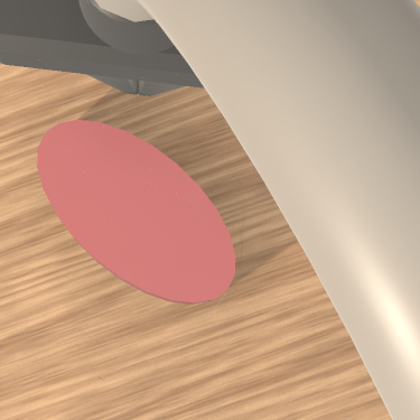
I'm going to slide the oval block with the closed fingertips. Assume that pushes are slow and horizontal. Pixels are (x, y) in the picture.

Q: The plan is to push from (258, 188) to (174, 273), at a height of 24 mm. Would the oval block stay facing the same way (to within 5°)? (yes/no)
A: no
